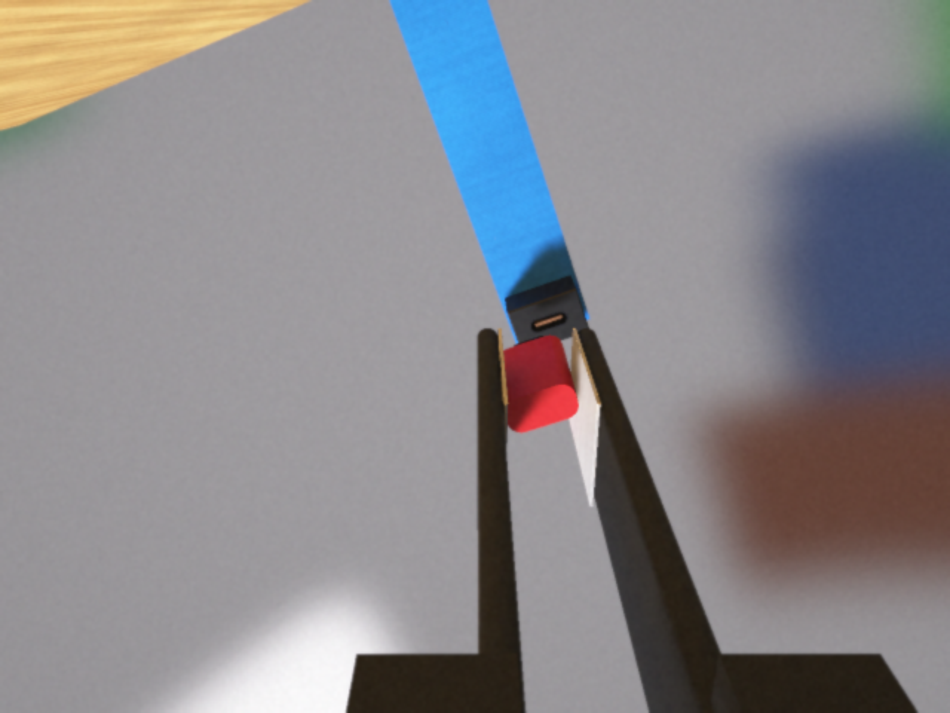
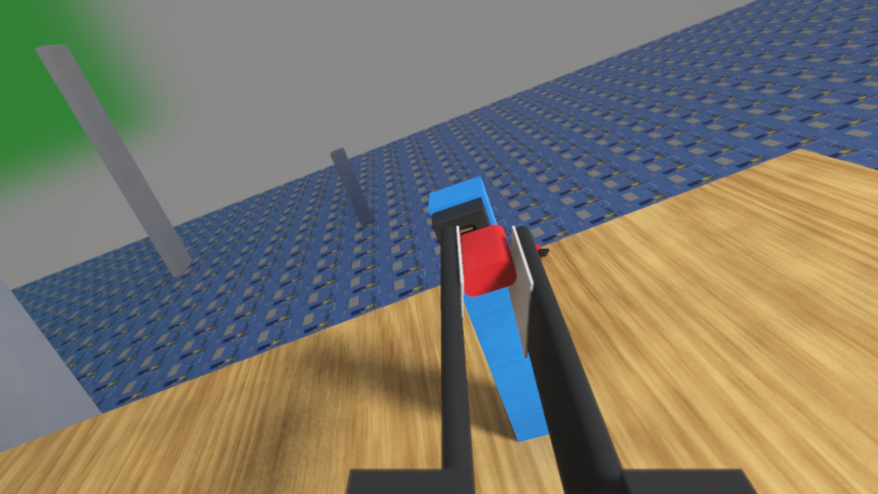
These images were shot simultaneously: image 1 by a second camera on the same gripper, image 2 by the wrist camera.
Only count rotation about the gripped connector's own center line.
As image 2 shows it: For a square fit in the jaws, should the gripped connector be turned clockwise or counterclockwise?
Clockwise
